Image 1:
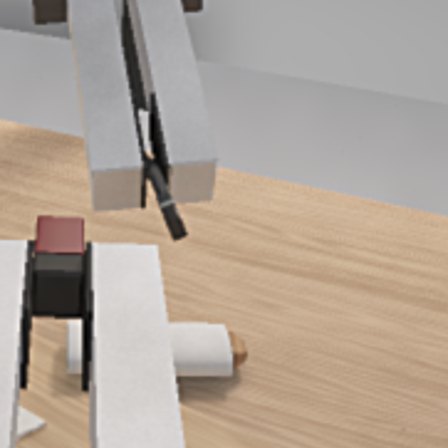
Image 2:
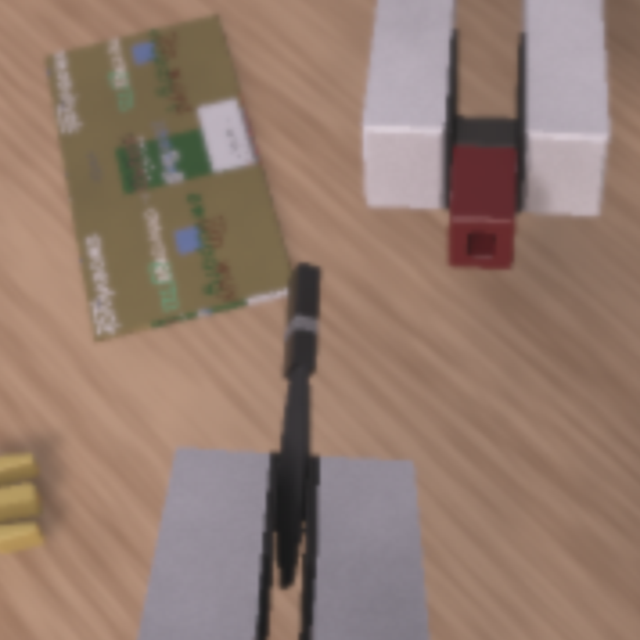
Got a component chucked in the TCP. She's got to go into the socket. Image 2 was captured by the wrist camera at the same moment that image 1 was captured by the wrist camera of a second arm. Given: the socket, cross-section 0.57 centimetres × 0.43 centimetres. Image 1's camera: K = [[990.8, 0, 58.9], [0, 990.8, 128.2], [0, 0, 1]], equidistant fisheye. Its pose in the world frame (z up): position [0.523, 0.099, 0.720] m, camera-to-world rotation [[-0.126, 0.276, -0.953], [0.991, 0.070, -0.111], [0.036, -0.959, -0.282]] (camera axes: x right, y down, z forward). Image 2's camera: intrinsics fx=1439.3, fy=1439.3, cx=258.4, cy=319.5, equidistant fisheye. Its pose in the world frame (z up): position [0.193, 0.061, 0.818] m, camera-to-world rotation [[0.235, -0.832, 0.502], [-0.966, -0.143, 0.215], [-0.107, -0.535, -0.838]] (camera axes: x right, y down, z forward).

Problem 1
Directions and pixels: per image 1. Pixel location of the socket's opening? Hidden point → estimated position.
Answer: (59, 238)
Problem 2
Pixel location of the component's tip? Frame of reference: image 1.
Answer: (177, 230)
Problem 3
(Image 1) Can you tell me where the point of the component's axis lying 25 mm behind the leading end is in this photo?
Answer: (161, 192)
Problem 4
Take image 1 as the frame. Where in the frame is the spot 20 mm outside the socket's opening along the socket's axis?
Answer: (60, 197)
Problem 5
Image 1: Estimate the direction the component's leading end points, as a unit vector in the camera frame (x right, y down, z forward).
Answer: [0.05, 0.28, -0.96]
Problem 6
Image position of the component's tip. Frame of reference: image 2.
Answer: (305, 272)
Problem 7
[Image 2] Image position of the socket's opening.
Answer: (481, 245)
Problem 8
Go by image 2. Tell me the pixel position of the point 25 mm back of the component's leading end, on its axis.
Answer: (296, 414)
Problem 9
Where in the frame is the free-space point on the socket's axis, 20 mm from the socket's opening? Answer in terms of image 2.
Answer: (476, 347)
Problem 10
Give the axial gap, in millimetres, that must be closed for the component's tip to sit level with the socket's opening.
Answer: 6.6 mm
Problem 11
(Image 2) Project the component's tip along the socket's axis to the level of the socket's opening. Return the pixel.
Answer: (309, 240)
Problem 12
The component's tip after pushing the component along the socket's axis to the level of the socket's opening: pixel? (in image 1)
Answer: (180, 244)
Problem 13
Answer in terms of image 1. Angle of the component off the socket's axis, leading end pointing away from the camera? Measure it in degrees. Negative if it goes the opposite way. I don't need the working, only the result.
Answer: -6
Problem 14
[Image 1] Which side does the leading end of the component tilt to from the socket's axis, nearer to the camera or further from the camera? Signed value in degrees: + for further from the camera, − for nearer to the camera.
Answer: -6
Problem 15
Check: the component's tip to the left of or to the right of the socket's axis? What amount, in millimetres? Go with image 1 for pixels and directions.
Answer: 26.6 mm right
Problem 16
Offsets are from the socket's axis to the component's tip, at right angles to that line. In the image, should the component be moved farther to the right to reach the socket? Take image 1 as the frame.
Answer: No
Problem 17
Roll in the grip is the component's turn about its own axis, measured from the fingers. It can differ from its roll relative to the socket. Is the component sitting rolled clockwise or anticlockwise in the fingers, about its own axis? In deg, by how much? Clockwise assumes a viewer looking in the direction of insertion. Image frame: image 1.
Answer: Hard to tell from this view: somewhere between 42° clockwise and 13° clockwise. I'd look again from closer, or from another side.
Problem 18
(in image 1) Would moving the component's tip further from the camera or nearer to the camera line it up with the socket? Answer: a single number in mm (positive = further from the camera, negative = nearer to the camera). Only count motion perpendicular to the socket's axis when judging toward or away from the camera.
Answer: -4.0
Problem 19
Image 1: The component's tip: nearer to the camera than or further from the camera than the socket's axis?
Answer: Further
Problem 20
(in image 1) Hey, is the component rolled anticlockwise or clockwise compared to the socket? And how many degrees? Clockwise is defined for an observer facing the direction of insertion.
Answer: Can't tell exactly from this view: probably between 49° clockwise and 20° clockwise. I'd look again from closer, or from another side.
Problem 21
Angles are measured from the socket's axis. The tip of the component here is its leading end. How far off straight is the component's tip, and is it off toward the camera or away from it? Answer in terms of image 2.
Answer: 7°, toward the camera
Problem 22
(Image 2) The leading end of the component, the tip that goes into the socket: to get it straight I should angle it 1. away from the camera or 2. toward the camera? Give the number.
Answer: 1
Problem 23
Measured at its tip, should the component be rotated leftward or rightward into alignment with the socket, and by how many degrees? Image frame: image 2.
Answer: Rightward, 4°
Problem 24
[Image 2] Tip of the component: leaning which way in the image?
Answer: Left
